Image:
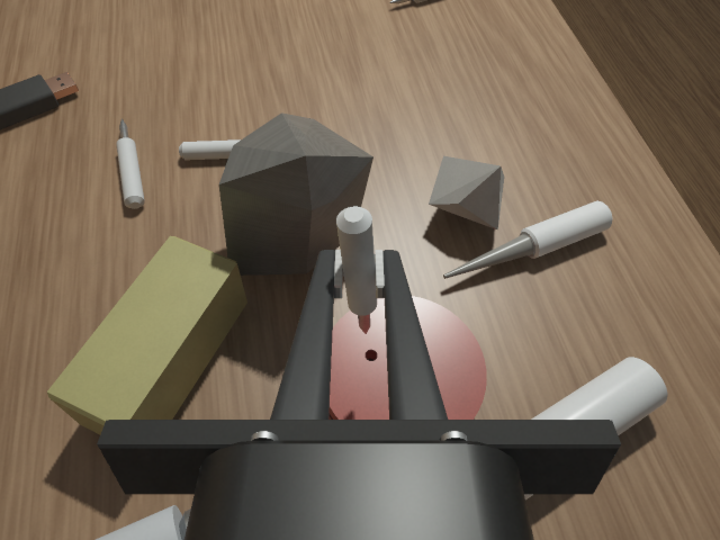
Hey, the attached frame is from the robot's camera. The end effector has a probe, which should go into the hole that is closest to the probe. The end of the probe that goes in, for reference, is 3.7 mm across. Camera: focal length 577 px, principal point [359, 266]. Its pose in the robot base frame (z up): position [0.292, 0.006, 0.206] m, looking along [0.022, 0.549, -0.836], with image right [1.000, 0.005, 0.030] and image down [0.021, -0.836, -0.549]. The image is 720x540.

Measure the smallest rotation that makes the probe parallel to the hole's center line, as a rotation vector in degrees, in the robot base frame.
[2, 5, 0]
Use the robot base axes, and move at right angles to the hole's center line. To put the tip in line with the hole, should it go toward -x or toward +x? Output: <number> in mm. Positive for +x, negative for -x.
3
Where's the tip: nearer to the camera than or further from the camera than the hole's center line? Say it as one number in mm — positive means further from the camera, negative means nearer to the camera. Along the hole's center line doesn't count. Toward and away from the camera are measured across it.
-4
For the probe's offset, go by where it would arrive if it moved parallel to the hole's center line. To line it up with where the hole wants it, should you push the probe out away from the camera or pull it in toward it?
Push out
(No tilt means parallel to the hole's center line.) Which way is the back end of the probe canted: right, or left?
It's canted left.
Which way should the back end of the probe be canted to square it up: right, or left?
It should be canted right.
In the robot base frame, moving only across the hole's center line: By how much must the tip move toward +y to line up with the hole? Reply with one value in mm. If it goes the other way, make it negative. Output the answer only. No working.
3
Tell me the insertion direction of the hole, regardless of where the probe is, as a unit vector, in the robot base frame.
[0.00, 0.00, -1.00]
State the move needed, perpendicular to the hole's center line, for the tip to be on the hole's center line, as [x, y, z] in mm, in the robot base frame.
[2.9, 3.4, 0.0]
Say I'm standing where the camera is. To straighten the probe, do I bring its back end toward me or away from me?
Toward
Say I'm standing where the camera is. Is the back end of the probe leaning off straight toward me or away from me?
Away
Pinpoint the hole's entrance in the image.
[371, 355]
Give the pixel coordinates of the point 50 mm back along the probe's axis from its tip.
[355, 233]
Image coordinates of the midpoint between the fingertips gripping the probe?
[359, 255]
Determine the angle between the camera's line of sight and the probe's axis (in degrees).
29°
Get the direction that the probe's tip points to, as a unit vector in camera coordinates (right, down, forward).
[0.06, 0.58, 0.81]
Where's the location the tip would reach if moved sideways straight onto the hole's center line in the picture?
[374, 324]
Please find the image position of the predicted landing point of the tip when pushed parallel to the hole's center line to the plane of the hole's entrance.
[363, 364]
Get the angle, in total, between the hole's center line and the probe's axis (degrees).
6°
